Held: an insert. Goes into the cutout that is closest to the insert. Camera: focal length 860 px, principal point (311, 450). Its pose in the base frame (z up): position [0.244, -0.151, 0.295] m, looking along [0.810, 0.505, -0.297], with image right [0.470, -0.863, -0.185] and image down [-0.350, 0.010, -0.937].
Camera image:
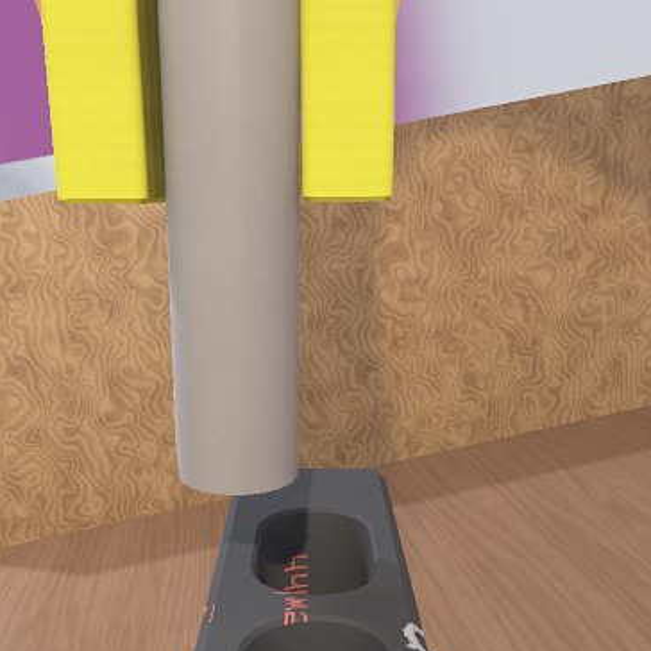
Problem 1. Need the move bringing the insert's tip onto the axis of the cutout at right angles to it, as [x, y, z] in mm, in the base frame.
[7.0, -7.0, -1.8]
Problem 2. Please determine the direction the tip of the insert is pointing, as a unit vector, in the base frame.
[-0.06, 0.19, -0.98]
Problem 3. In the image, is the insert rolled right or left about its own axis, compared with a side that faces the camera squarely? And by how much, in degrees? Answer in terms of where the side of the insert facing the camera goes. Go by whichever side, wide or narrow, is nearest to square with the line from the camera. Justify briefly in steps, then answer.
Across its tip, its midline runs from (177, 458) to (289, 453)
Square to the camera, that would run from (177, 456) to (289, 454)
So it's rolled about 5° right
Answer: right, 5 degrees
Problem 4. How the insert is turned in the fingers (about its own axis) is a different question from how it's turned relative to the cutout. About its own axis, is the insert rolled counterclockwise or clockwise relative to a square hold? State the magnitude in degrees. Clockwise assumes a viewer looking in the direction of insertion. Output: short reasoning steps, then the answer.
Across its tip, its midline runs from (177, 458) to (289, 453)
Square in the fingers, that would run from (178, 455) to (289, 456)
So it's rolled about 10° counterclockwise
Answer: counterclockwise, 10 degrees
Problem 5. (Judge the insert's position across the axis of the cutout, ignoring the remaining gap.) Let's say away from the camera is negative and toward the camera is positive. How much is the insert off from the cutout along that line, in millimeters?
+2.4 mm
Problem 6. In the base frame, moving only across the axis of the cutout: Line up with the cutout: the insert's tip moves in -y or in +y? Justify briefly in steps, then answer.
Move right ≈ 9.8 mm, along [0.51, -0.84, -0.18]
Move away from the camera ≈ 2.4 mm, along [0.86, 0.52, 0.01]
y: 9.8 × -0.84 + 2.4 × 0.52 = -7.0 mm
Answer: -y
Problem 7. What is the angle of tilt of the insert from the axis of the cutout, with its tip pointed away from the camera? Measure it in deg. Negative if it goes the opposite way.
2
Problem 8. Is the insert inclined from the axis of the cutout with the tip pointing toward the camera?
no
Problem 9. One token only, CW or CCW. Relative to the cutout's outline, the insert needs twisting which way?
CW
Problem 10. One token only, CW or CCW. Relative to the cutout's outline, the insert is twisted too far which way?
CCW
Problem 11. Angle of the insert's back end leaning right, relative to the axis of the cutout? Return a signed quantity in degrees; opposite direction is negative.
1
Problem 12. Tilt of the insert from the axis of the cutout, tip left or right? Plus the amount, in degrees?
left, 1 degree
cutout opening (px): (315, 546)
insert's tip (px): (234, 455)
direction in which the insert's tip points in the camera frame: [-0.01, 0.94, 0.33]
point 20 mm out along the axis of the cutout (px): (315, 391)
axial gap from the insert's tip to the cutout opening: 12.9 mm
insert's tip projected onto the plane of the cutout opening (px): (236, 555)
